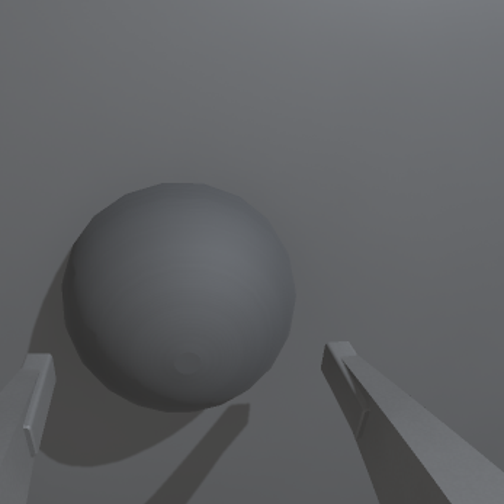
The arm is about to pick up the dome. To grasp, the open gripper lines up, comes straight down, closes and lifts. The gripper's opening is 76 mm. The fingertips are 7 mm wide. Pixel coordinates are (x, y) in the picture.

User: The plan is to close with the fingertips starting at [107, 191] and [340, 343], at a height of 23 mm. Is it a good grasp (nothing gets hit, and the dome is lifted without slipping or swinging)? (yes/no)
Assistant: no
